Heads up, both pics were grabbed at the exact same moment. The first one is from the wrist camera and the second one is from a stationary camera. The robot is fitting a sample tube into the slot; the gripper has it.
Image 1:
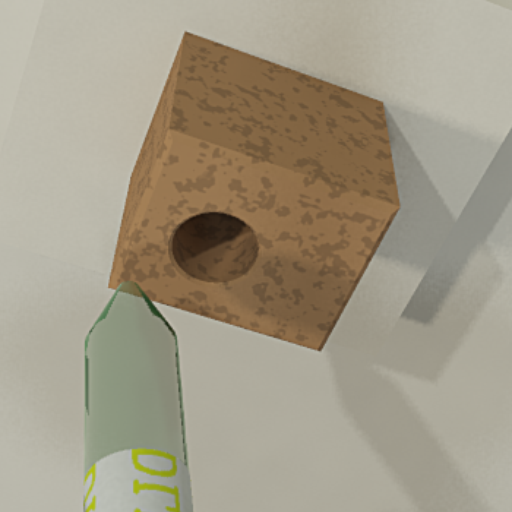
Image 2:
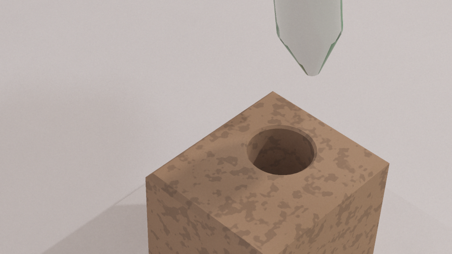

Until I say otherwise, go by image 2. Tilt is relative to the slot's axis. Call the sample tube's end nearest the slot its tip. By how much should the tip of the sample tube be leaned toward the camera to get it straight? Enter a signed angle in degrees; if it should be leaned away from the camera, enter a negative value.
6°
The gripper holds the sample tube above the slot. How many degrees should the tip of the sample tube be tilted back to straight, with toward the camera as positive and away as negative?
+6°
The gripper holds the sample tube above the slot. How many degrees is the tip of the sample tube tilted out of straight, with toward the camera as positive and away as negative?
-6°
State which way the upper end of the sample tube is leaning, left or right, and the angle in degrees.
Left, 7 degrees
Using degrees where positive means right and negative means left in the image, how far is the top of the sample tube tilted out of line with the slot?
-7°
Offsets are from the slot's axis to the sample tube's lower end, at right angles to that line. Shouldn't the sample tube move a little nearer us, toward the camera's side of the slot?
Yes
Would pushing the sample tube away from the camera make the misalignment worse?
Yes
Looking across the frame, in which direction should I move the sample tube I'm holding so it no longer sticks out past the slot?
To the left.
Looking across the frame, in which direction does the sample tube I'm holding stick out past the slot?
To the right.
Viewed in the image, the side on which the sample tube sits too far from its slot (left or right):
Right
